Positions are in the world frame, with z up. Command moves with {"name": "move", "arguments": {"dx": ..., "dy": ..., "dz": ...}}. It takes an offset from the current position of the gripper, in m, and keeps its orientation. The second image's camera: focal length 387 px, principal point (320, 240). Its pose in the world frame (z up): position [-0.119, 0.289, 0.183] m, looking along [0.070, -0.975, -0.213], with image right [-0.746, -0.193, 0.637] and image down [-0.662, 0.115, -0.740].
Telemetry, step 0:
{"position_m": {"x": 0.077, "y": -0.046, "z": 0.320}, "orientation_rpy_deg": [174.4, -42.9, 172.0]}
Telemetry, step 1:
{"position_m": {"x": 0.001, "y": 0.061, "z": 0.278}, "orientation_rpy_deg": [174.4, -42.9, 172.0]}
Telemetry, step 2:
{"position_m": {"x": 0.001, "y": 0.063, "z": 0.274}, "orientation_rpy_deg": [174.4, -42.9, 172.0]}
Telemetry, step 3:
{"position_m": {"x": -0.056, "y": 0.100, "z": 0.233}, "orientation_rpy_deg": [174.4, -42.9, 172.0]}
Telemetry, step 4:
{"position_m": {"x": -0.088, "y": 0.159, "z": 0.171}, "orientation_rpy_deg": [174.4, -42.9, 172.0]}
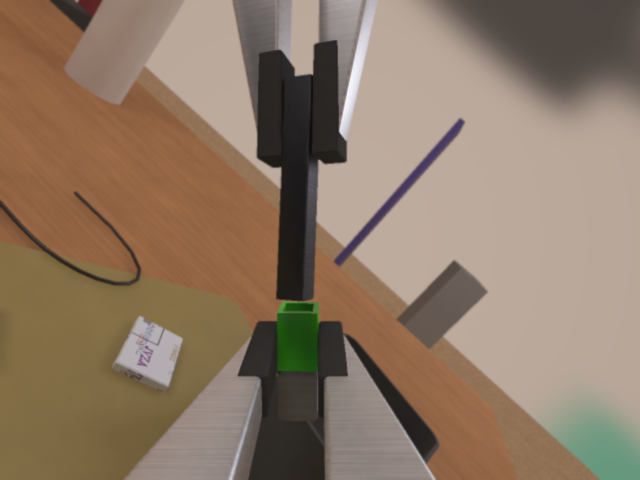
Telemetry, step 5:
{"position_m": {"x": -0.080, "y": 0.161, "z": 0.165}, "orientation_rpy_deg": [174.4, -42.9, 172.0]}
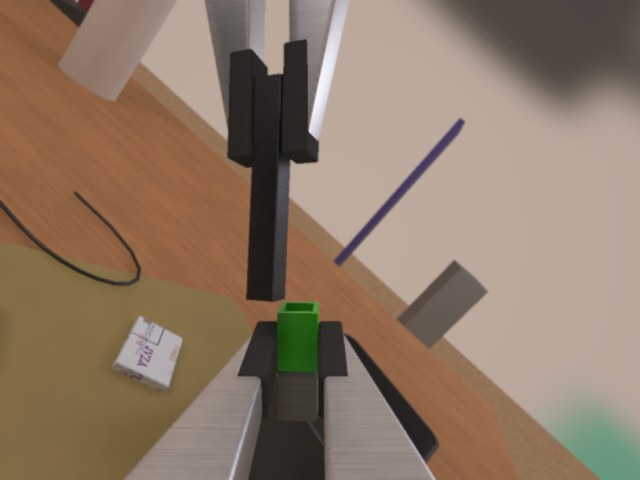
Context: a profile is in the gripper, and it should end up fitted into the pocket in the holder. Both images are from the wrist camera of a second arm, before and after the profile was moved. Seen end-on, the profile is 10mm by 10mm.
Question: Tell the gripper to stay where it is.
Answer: {"name": "move", "arguments": {"dx": 0.000, "dy": 0.000, "dz": 0.000}}
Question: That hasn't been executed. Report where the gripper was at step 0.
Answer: {"x": 0.077, "y": -0.046, "z": 0.320}
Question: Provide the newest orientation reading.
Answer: [174.4, -42.9, 172.0]
